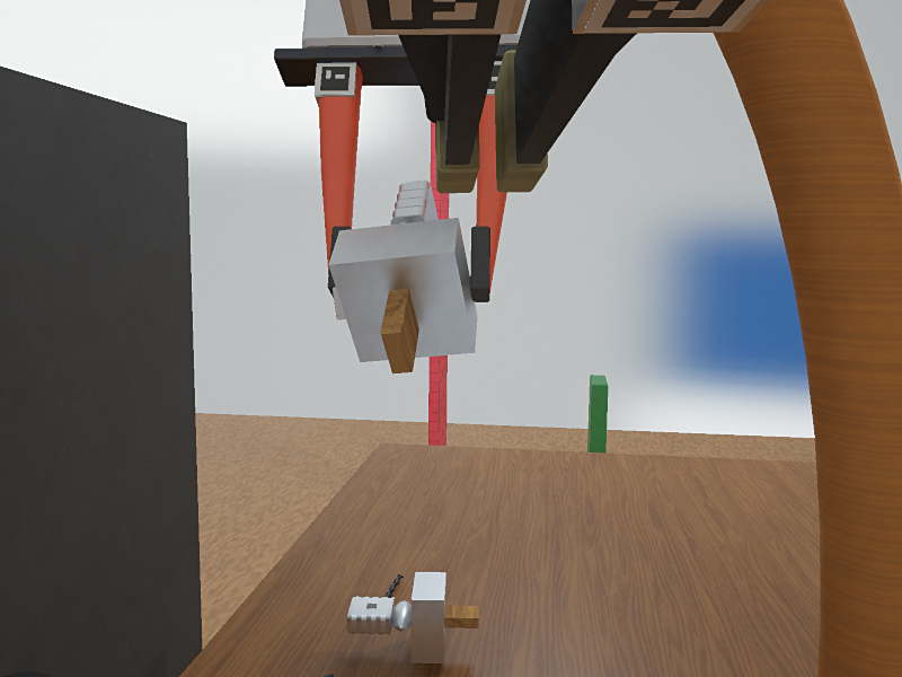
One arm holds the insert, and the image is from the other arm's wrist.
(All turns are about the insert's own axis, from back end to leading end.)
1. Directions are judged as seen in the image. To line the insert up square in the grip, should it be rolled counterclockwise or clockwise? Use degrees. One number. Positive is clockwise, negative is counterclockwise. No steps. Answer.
8

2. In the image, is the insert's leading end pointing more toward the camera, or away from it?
Toward
